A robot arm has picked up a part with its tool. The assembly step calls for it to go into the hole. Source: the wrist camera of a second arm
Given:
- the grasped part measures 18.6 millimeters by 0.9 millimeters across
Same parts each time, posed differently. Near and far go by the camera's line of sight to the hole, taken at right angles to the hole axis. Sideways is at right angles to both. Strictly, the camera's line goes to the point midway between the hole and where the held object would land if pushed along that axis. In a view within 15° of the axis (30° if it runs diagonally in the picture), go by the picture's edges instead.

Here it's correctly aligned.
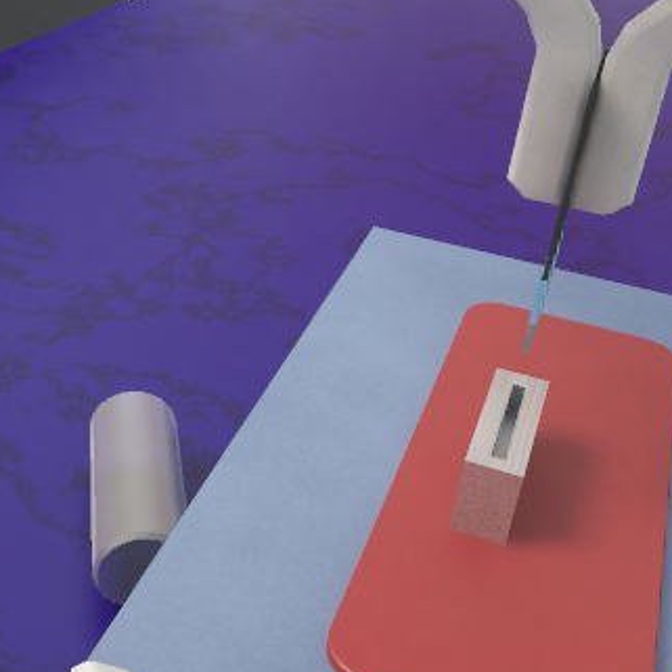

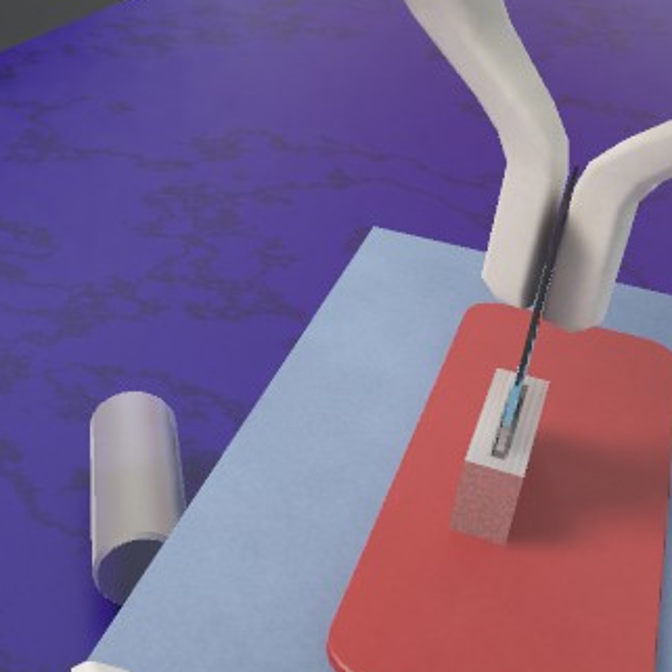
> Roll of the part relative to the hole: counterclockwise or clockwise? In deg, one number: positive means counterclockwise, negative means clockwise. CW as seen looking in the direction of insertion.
0.0
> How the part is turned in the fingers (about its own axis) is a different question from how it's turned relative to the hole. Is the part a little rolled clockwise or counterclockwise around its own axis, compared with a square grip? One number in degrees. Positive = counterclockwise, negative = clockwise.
23.9
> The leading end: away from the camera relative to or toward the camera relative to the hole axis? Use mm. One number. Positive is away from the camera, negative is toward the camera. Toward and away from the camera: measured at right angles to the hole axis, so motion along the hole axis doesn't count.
0
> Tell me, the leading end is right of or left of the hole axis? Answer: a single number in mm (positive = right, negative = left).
0
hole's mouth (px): (509, 418)
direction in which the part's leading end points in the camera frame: [-0.06, 0.86, 0.50]

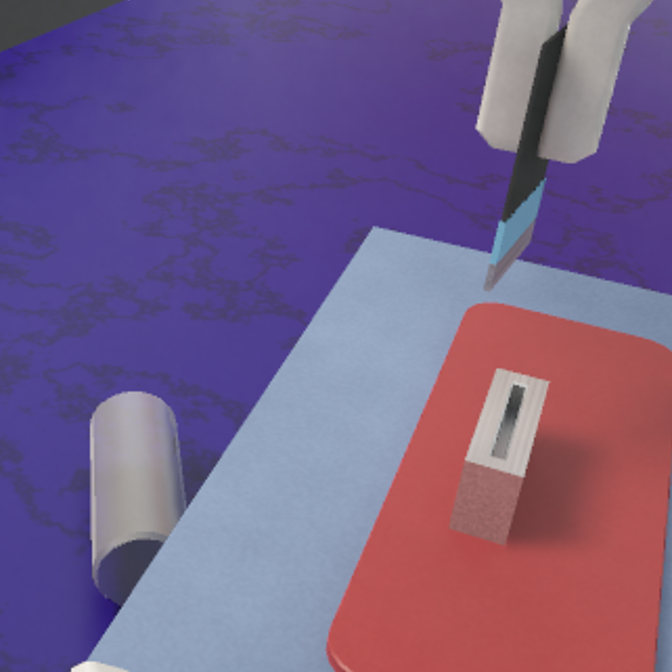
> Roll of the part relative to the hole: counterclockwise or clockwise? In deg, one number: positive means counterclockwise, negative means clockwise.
-8.1
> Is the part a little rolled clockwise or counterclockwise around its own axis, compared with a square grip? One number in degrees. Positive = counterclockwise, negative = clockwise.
-8.1
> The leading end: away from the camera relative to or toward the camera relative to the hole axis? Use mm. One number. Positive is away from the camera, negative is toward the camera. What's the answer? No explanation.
11
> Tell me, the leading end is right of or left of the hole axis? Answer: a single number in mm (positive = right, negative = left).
-5
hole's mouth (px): (509, 418)
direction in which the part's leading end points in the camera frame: [-0.06, 0.86, 0.50]

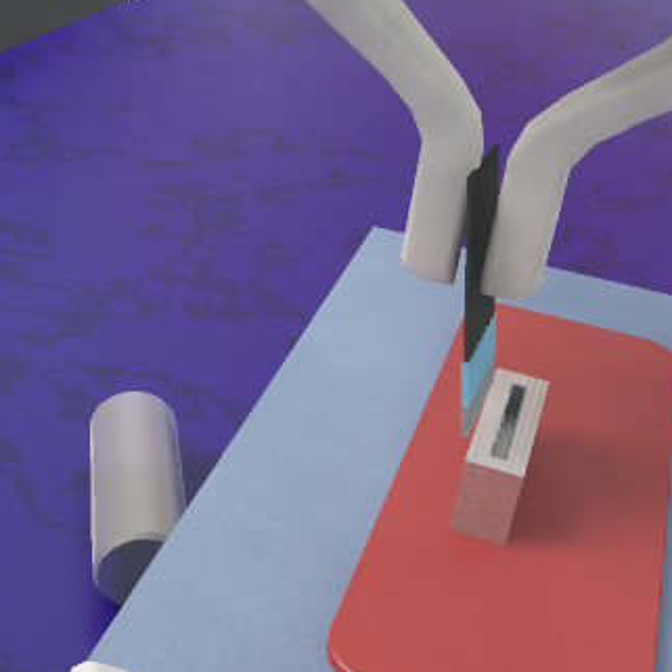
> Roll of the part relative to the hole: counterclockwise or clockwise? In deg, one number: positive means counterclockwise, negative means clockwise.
-1.3
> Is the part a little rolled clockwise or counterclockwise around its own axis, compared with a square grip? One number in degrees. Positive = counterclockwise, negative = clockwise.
-1.9
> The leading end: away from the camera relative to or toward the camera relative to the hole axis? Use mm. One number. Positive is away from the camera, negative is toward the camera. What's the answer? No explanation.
-6
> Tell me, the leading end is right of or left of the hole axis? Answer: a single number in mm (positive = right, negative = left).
-4
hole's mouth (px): (509, 418)
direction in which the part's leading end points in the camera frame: [0.07, 0.94, 0.34]

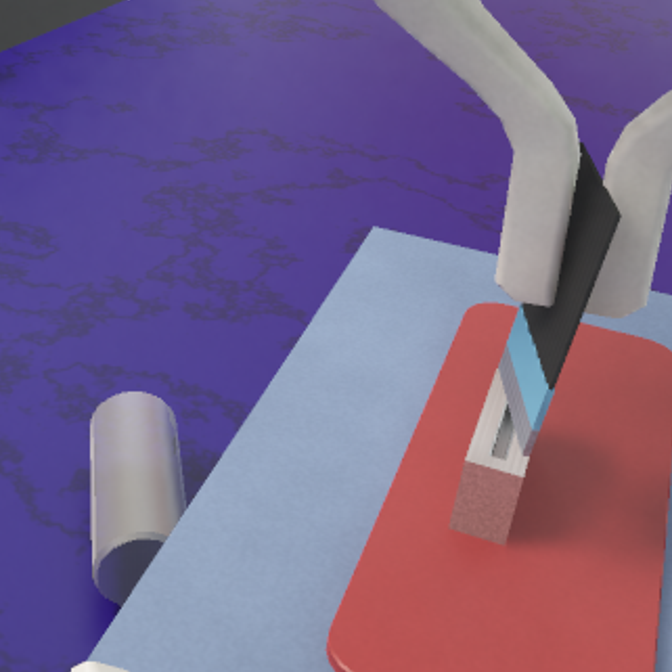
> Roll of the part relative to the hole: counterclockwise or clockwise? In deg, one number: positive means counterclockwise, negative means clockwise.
18.5
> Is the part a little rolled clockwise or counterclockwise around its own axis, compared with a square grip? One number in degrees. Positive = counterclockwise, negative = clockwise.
18.3
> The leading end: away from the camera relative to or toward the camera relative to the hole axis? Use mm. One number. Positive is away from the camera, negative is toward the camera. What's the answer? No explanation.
-9
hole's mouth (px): (509, 418)
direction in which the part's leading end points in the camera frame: [-0.12, 0.83, 0.55]

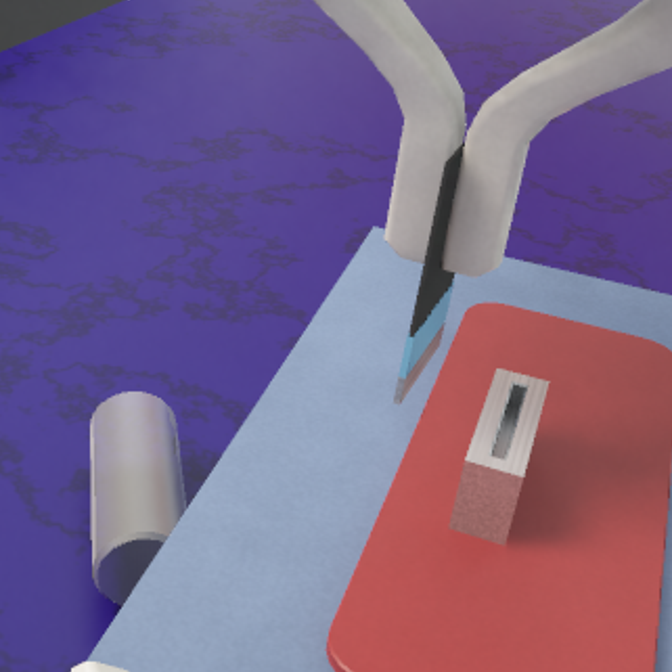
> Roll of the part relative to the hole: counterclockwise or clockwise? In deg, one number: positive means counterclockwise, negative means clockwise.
-4.6
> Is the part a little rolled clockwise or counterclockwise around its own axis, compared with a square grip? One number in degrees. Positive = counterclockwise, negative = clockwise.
0.0
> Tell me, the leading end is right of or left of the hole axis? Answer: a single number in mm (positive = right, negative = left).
-13
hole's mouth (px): (509, 418)
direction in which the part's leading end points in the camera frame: [-0.08, 0.87, 0.48]

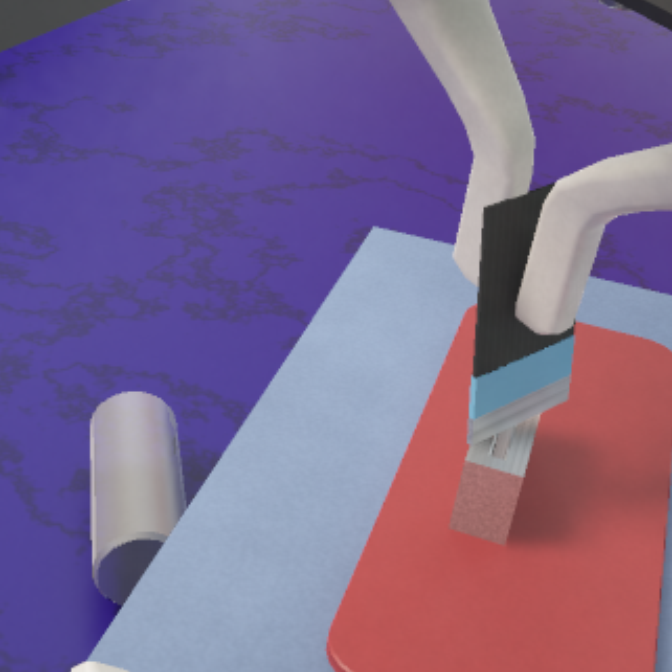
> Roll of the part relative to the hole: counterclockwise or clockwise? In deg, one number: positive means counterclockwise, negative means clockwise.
-33.3
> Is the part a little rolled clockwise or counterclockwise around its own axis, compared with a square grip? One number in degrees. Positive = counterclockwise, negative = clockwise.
0.0
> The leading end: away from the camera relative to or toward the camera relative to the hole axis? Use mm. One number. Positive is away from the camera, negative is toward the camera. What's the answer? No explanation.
-1
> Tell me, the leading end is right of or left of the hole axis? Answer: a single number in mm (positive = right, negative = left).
1
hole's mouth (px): (509, 418)
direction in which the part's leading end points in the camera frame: [0.06, 0.89, 0.45]

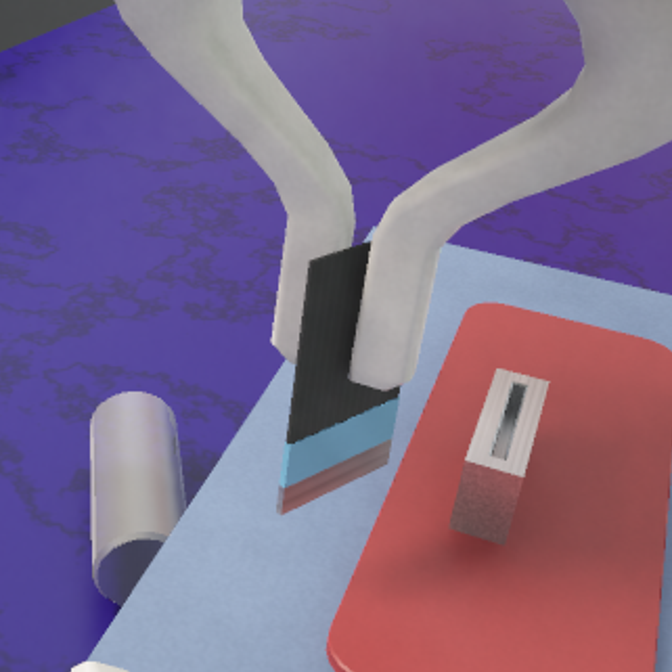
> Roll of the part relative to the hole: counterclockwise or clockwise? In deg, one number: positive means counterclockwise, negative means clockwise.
-28.5
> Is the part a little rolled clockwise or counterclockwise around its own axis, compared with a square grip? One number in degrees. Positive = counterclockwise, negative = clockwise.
-26.7
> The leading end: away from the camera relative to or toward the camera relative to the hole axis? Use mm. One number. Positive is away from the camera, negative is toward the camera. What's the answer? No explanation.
-25
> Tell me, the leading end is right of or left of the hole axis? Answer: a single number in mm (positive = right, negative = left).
-20
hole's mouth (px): (509, 418)
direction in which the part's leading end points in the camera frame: [-0.05, 0.88, 0.48]
